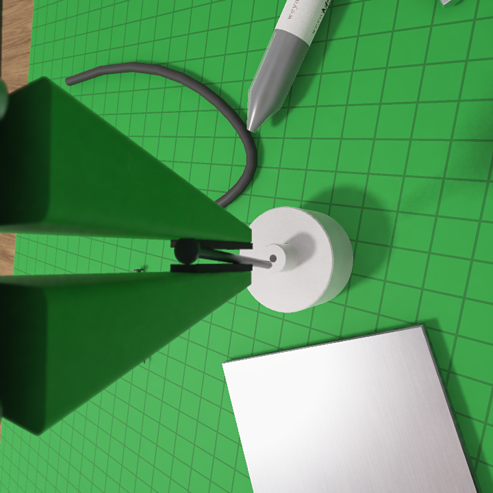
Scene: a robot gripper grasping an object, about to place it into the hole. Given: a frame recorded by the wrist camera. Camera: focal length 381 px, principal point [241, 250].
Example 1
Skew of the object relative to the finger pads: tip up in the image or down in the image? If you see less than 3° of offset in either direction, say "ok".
Down
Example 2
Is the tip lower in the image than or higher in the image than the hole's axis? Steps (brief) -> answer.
Tip at [272, 265], hole at [273, 258]
Gap along the axis ≈ 9.8 mm
Pushed straight in, it lands at [285, 264]
Its miss has a component of 6.8 px down in the image
Scale that way ≈ 2.7 px/mm
Offset = 6.8 / 2.7 = 2.5 mm
So: Lower
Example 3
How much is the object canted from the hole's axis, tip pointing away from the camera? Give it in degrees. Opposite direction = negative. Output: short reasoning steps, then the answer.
If it were straight, the object would be seen about 30° from end-on
It's seen about 19° from end-on
Its tail end leans 30 - 19 = 11° toward the camera, so its tip points away from the camera
So: 11
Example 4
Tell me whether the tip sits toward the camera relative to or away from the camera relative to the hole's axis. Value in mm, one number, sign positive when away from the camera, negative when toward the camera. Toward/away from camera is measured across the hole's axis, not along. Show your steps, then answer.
Tip at [272, 265], hole at [273, 258]
Gap along the axis ≈ 9.8 mm
Pushed straight in, it lands at [285, 264]
Its miss has a component of 11.9 px toward the camera
Scale that way ≈ 2.37 px/mm
Offset = 11.9 / 2.37 = 5.0 mm
So: -5.0
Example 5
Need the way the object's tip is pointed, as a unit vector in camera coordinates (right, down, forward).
[0.39, 0.09, 0.92]
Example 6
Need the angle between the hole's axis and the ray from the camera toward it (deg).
30°
